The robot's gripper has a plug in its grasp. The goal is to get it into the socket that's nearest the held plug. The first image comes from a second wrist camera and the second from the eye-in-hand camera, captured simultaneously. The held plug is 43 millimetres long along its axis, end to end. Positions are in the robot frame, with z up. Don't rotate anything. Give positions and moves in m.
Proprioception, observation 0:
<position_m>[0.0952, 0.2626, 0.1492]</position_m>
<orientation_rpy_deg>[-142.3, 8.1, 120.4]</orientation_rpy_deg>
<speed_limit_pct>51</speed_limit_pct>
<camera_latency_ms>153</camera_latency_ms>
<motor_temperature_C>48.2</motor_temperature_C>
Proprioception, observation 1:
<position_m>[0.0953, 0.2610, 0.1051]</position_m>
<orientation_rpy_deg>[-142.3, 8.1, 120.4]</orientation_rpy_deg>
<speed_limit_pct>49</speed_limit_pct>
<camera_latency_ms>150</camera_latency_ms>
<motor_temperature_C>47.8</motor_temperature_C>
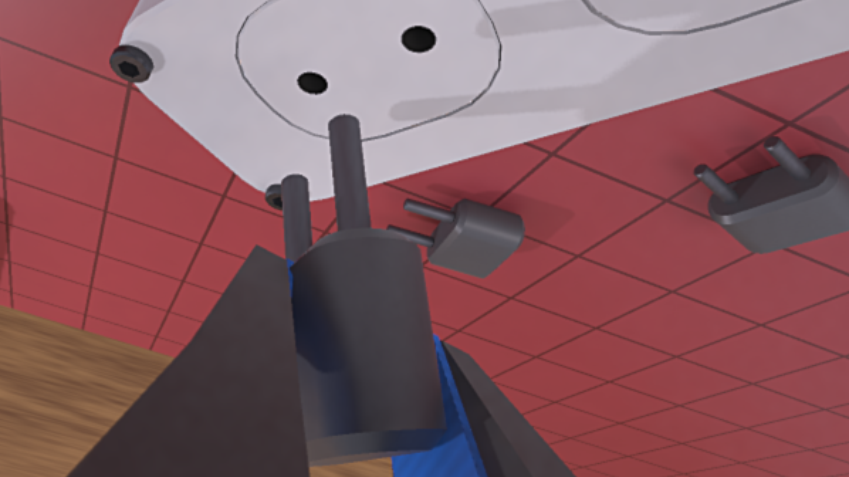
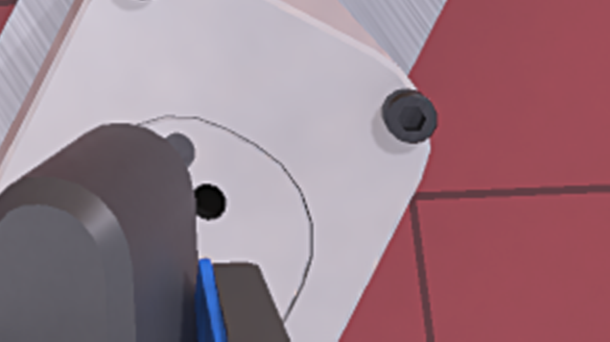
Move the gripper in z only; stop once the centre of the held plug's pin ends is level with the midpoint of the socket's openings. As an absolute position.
[0.0953, 0.2610, 0.0938]

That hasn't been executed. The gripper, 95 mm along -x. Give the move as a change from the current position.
[-0.0950, 0.0000, 0.0000]

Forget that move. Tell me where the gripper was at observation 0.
[0.0952, 0.2626, 0.1492]
